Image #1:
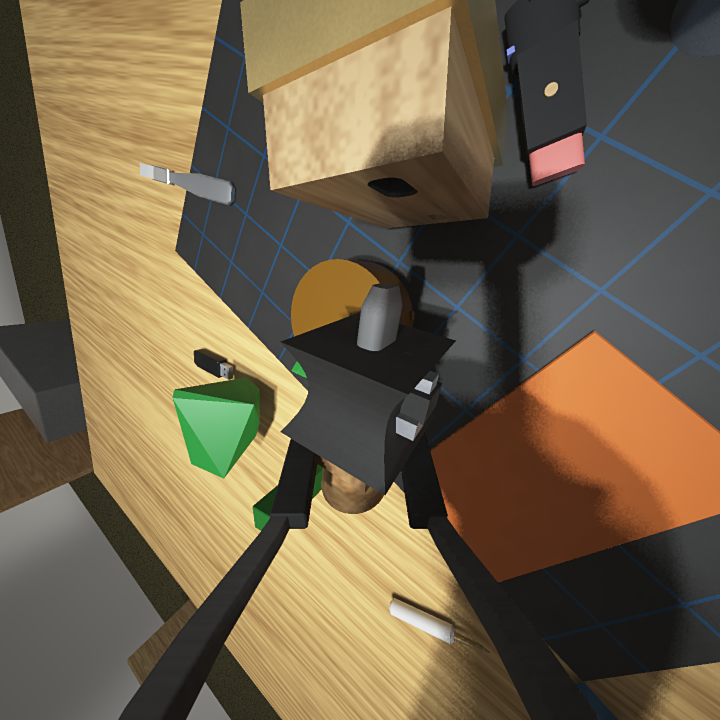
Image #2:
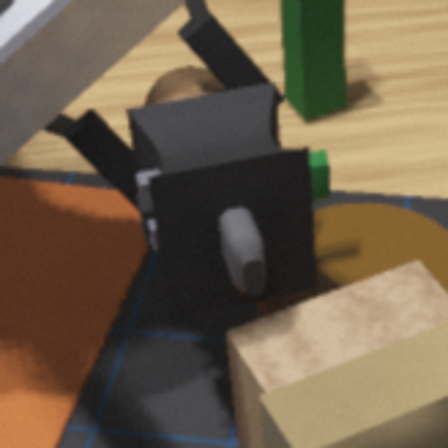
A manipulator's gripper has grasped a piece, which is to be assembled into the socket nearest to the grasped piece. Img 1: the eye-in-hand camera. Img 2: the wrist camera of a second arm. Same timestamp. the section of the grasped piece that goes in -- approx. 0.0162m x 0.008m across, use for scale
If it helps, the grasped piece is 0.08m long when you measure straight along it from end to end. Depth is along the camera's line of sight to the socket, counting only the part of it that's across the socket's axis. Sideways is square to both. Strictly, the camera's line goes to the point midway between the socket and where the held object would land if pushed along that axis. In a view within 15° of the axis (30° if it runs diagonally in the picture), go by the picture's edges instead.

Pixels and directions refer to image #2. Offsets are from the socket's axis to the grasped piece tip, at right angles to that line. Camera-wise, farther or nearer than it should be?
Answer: Nearer
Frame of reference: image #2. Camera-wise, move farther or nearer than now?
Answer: Farther
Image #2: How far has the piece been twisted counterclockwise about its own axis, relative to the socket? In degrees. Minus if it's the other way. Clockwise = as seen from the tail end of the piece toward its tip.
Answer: +1
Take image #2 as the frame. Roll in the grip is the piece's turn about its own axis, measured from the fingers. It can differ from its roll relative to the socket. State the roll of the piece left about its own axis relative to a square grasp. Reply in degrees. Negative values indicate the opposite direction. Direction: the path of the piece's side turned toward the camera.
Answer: -32
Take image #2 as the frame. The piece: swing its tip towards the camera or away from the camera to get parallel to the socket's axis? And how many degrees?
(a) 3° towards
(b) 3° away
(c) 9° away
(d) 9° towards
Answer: c
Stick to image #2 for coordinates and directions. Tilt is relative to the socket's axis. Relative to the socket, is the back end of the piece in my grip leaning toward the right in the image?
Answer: Yes
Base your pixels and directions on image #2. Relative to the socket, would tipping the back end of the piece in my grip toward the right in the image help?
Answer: No
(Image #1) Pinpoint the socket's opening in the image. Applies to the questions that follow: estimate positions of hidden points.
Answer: [393, 188]
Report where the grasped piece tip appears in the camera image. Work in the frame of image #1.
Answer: [386, 285]
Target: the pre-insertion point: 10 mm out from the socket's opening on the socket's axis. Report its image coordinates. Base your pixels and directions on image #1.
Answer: [392, 227]
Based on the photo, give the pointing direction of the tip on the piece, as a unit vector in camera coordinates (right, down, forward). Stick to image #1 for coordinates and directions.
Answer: [0.12, -0.90, -0.42]
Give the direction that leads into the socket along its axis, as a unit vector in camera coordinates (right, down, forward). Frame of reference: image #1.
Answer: [-0.01, -0.97, -0.26]
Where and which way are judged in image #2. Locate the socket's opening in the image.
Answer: [302, 356]
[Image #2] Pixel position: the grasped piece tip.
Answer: [253, 277]
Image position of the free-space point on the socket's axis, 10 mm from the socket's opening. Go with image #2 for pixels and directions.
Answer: [282, 329]
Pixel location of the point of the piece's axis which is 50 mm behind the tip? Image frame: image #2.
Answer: [210, 167]
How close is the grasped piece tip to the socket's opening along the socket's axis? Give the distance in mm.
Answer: 25.8 mm
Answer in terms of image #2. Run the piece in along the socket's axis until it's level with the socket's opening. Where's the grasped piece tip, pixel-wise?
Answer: [302, 346]
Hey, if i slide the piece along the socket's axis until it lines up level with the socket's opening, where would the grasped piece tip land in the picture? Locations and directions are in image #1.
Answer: [388, 185]
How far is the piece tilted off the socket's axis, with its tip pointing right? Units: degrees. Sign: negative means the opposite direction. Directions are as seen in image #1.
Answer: +8
